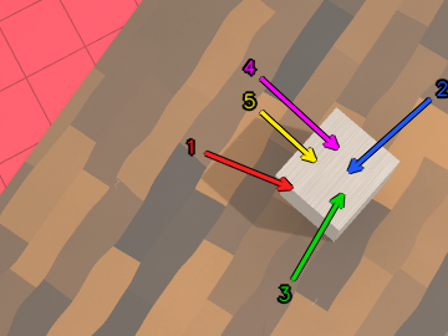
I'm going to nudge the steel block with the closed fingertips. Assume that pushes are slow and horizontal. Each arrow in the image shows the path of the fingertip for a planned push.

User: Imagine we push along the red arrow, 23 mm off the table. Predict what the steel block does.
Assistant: It slides, and turns counterclockwise by about 20° (seen from above).
